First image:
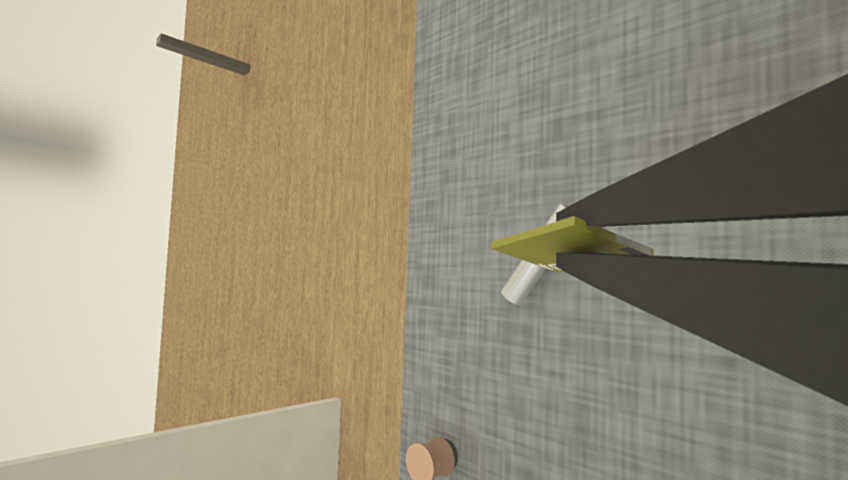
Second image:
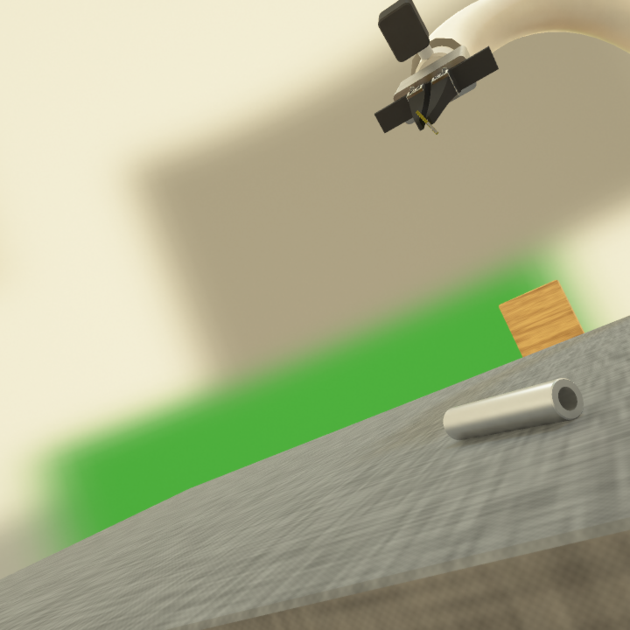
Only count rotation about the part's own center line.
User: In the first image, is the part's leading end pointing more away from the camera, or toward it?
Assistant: away

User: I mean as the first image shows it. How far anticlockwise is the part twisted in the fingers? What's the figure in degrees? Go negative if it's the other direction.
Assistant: -18
